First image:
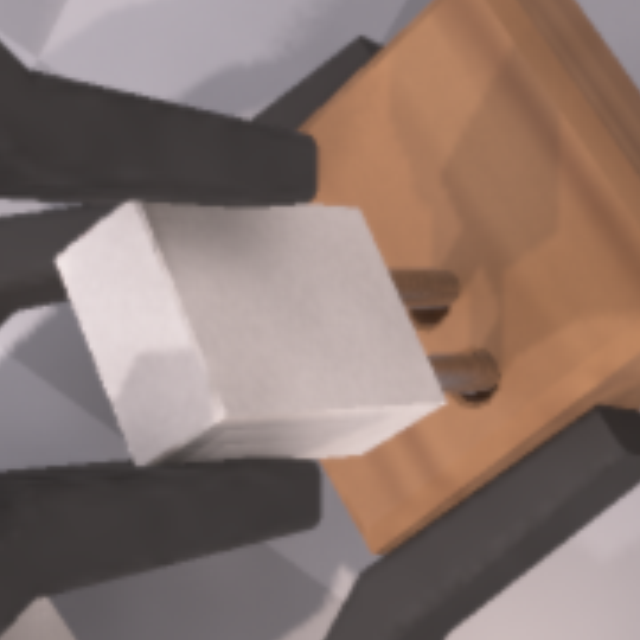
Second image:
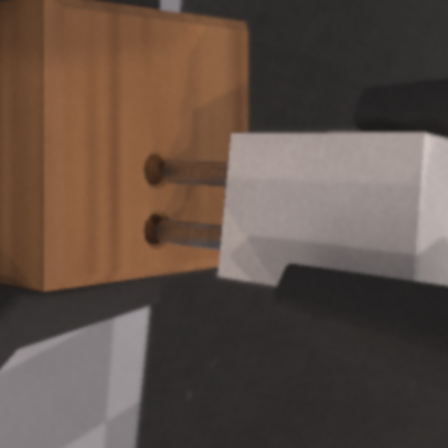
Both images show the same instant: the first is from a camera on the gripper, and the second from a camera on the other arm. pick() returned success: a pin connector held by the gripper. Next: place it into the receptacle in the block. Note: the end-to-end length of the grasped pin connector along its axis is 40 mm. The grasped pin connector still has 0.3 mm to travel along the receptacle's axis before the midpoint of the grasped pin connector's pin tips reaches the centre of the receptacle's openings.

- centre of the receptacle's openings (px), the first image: (449, 339)
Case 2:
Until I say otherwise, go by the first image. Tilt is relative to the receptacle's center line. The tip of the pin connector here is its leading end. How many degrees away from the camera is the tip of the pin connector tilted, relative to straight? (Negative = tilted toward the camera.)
-2.7°
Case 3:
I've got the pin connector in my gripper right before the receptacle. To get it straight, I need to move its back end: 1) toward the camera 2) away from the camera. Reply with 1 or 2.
1
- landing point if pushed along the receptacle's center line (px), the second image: (166, 201)
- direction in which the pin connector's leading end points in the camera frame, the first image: [0.68, -0.01, 0.74]
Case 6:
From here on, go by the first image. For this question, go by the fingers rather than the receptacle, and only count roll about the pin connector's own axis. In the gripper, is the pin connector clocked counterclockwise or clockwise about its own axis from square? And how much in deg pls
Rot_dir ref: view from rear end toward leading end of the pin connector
27.9° counterclockwise
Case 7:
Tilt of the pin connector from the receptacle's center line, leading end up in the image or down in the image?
up
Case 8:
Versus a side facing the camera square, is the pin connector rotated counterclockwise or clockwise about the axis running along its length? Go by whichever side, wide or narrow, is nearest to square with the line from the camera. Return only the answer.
counterclockwise
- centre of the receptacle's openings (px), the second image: (157, 199)
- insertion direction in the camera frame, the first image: [0.64, 0.03, 0.77]
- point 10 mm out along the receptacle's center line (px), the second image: (215, 203)
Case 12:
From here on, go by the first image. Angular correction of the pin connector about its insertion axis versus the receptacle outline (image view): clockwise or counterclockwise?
counterclockwise
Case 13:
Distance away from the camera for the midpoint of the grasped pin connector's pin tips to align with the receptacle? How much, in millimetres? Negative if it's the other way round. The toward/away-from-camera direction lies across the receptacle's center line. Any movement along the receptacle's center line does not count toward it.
1.5
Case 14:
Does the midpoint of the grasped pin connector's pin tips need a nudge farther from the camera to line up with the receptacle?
yes
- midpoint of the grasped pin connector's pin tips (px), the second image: (167, 201)
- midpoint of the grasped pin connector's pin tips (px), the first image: (463, 330)
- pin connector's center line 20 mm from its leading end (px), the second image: (285, 210)
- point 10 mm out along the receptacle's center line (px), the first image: (384, 335)
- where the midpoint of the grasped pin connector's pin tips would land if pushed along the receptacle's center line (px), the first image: (465, 330)
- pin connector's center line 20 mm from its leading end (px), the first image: (317, 331)
